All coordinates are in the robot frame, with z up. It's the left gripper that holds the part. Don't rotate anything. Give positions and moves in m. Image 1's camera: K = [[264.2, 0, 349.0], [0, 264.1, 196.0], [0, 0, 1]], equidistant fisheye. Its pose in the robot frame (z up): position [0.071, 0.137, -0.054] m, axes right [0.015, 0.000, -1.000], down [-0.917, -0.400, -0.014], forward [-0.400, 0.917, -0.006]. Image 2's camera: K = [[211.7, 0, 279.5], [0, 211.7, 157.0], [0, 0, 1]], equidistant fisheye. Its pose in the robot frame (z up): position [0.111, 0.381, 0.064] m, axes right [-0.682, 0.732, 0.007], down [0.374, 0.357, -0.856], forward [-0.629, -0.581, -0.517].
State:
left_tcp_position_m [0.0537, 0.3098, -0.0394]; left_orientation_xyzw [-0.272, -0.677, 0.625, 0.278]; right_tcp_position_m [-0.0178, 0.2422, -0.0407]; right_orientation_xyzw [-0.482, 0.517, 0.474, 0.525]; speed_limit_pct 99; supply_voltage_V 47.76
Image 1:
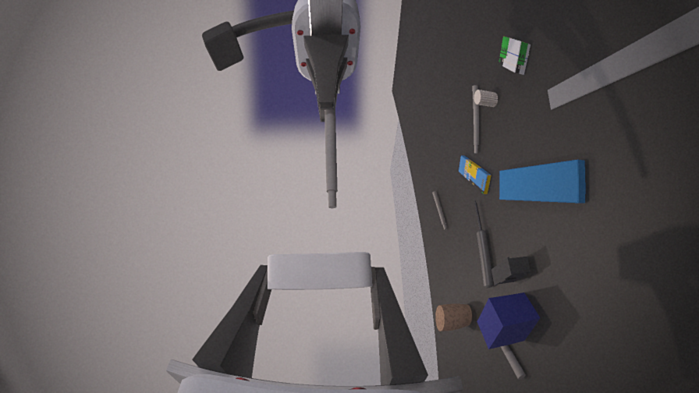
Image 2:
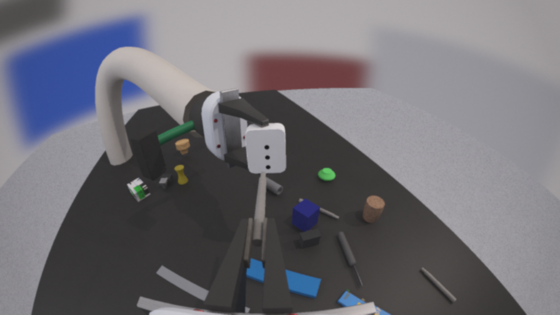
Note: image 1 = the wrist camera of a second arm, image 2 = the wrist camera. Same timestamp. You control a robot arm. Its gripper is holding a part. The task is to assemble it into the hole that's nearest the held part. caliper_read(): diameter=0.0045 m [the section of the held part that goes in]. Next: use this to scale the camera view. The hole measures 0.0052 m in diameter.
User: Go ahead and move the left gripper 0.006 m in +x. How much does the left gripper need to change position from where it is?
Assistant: [0.0060, 0.0000, 0.0000]
